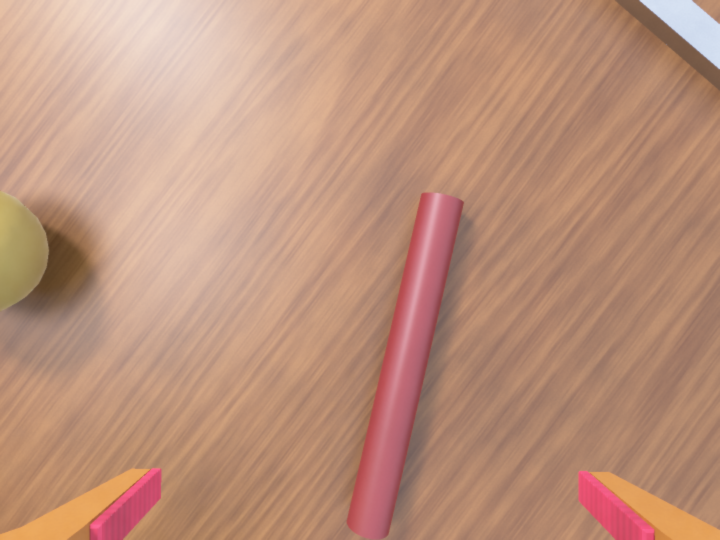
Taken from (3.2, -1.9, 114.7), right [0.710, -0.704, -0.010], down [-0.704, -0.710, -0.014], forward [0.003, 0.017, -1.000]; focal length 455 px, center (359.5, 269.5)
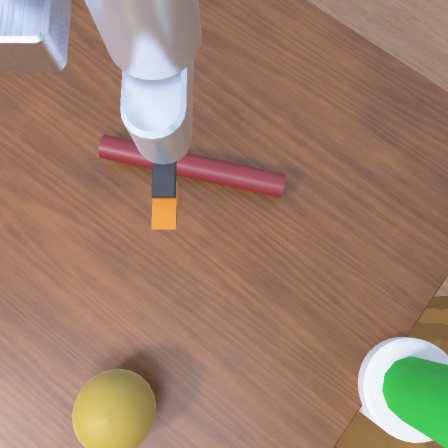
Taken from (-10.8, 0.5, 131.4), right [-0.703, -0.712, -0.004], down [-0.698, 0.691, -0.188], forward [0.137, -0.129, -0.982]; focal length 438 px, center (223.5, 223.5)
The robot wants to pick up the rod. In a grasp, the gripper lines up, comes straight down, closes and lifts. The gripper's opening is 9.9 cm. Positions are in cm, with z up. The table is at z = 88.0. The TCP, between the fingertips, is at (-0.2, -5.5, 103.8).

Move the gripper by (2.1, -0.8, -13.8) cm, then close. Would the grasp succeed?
No

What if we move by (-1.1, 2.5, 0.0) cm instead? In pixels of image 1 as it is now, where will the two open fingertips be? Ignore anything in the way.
(57, 441) and (470, 444)

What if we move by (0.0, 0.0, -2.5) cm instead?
(199, 444) and (538, 446)
